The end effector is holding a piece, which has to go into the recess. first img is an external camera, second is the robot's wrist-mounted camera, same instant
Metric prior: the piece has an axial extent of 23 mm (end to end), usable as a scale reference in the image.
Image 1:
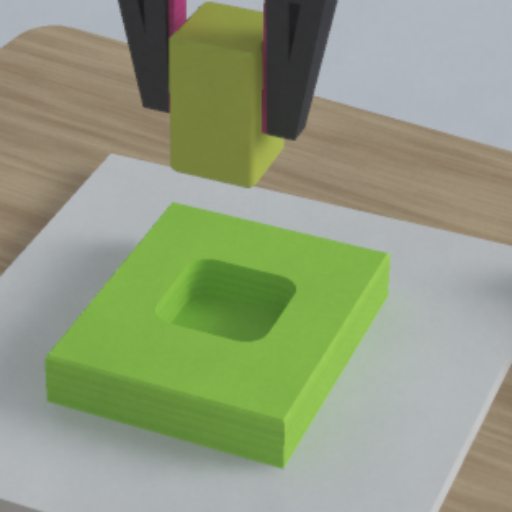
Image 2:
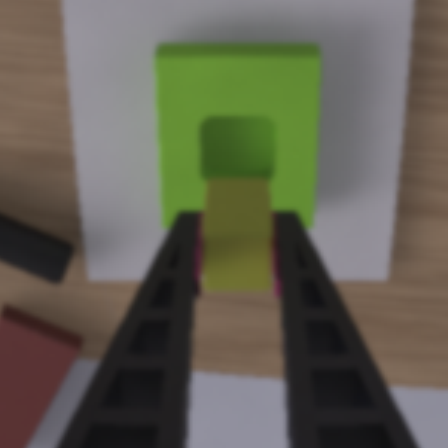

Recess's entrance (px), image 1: [226, 299]
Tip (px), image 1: [227, 159]
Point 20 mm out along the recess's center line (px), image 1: [227, 195]
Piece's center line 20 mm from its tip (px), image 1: [228, 45]
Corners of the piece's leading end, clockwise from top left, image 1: [205, 131], [281, 148], [250, 189], [173, 171]
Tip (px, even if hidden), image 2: [237, 205]
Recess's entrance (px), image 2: [237, 150]
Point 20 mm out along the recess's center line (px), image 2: [237, 190]
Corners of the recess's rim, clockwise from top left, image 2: [198, 115], [277, 115], [275, 184], [199, 184]
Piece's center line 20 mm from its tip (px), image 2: [237, 255]
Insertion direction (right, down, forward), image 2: [0.00, -0.46, 0.89]
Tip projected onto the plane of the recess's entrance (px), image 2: [237, 150]
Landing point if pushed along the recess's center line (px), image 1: [226, 299]

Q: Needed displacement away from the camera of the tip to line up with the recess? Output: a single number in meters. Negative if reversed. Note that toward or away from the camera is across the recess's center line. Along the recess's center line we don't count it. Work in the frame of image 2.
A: 0.0000

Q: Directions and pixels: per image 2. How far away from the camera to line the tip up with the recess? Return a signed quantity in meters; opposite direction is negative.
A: 0.0000
